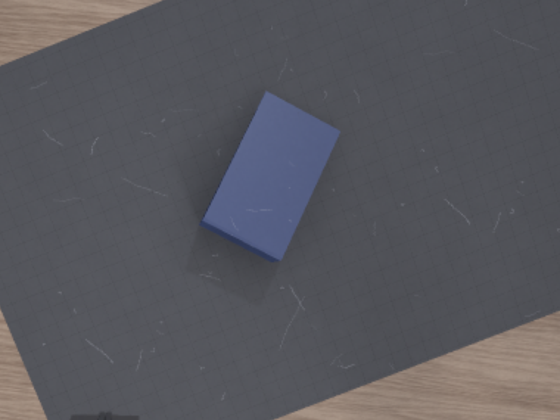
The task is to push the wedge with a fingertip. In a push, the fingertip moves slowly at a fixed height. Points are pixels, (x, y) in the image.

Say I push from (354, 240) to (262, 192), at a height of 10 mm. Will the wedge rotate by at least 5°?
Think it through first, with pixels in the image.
In the image, it goes mostly left.
The center of mass is at (262, 193).
The push's line passes through the center of mass.
Pushing left, through the center of mass, slides it with almost no turn.
Answer: No
